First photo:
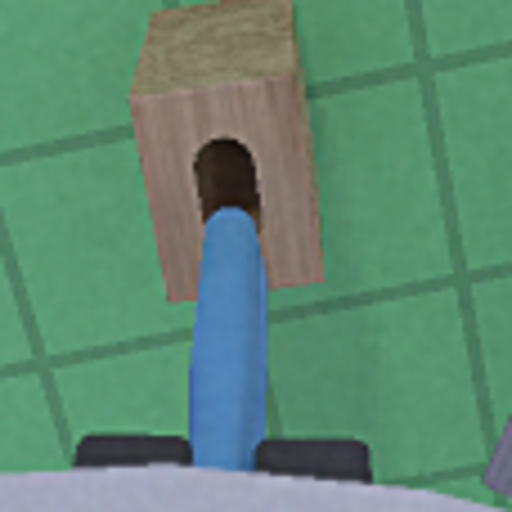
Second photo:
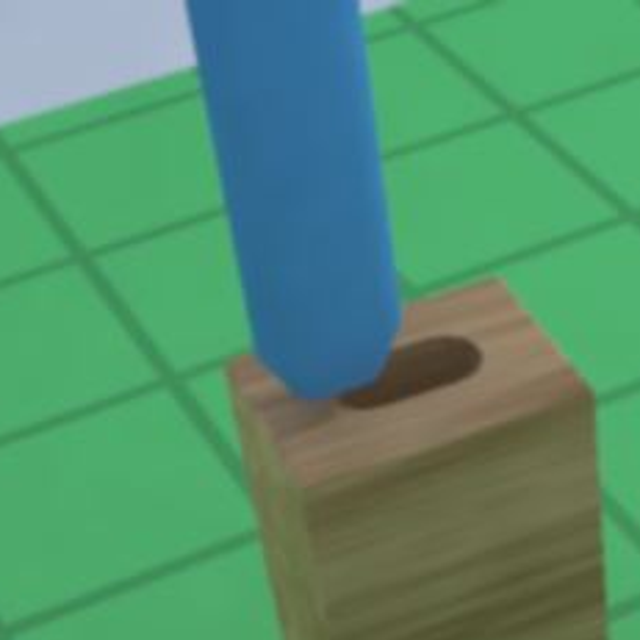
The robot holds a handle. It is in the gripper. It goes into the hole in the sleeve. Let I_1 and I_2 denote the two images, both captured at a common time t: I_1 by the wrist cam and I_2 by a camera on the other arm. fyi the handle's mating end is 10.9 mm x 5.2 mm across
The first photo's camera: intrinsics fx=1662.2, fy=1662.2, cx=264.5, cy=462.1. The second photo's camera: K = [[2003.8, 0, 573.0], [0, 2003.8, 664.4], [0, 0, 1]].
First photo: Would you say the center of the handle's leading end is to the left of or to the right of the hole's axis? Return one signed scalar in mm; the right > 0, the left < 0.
1.2
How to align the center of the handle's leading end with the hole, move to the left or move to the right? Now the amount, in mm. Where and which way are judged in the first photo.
Left, 1.2 mm
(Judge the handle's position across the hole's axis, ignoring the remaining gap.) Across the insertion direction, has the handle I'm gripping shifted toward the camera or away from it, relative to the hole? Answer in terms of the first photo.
It has shifted away from the camera.
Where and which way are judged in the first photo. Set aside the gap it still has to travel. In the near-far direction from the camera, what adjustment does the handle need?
Move it nearer the camera.
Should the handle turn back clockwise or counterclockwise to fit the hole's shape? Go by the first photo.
clockwise
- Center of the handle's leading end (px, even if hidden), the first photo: x=236, y=244
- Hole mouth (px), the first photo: x=228, y=193
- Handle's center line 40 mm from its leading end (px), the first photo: x=227, y=417
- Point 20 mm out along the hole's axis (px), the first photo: x=223, y=265
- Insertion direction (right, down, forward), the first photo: [0.00, -0.47, 0.88]
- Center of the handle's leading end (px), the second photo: x=336, y=380
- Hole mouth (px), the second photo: x=404, y=372
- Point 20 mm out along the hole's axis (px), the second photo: x=370, y=125
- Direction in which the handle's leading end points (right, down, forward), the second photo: [0.05, 0.71, 0.70]
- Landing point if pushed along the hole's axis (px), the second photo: x=338, y=393
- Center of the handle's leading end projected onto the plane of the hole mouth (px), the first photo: x=236, y=240
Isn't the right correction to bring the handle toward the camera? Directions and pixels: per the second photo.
No
